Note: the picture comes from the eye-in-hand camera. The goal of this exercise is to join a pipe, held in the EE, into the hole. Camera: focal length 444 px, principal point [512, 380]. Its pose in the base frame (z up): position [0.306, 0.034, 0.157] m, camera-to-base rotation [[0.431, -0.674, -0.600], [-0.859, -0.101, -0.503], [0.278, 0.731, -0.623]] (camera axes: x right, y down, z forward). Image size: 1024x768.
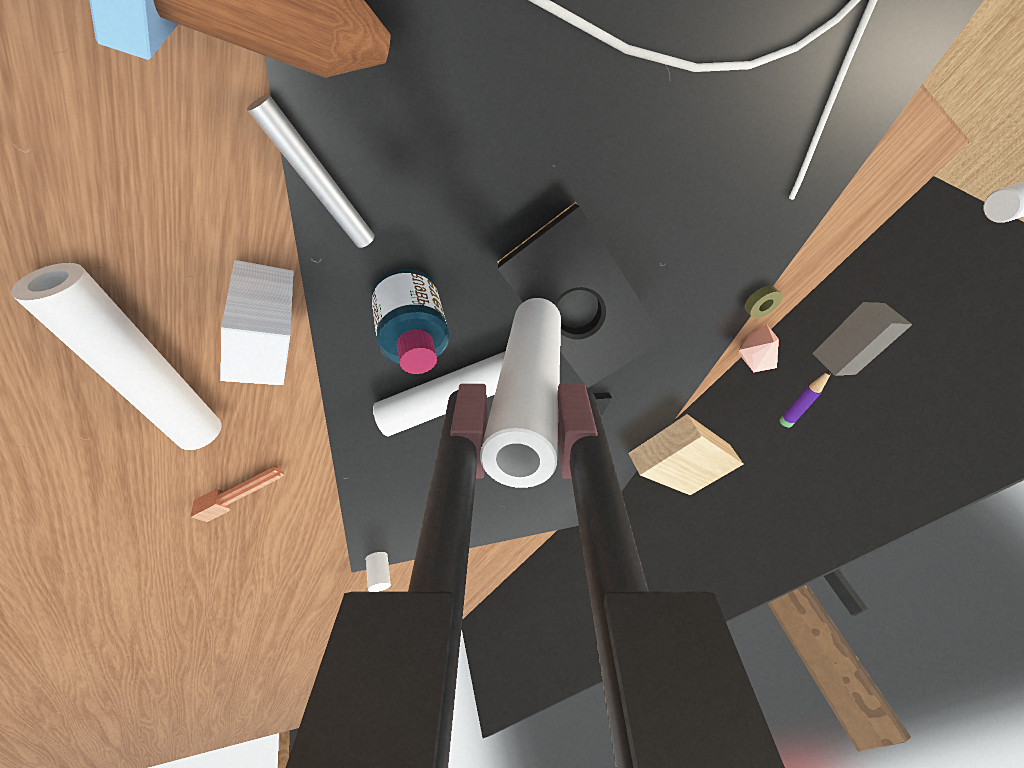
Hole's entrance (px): [578, 314]
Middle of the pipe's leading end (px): [537, 320]
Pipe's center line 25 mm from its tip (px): [534, 342]
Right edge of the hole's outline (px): [601, 307]
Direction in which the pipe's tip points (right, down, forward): [0.10, -0.51, 0.85]
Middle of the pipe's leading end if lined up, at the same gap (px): [581, 320]
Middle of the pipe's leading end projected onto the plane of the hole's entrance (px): [536, 313]
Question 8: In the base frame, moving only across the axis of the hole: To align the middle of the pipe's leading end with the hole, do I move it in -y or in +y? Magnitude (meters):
0.018 m -y
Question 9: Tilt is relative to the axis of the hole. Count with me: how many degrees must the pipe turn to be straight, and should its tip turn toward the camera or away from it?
3 degrees, away from the camera.
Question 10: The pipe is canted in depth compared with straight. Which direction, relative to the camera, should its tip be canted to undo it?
Away from the camera
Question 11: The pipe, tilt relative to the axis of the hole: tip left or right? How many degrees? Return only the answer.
7° right
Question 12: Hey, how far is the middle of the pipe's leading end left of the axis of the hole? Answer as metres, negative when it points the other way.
0.020
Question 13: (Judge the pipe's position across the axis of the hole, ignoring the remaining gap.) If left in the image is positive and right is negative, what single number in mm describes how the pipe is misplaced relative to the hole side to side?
+20 mm
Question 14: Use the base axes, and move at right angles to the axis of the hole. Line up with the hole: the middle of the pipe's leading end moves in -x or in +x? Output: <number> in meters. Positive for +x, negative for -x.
0.009
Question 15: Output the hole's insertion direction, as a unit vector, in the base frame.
[-0.23, -0.41, -0.88]
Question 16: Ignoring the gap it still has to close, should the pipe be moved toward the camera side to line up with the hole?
No
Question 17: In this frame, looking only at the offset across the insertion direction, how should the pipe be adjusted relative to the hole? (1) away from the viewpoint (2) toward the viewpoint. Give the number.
1
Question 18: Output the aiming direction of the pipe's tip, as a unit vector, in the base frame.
[-0.12, -0.47, -0.88]
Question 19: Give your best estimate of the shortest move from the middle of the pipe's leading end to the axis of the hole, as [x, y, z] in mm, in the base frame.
[9.0, -18.5, 6.2]
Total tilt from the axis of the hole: 7°
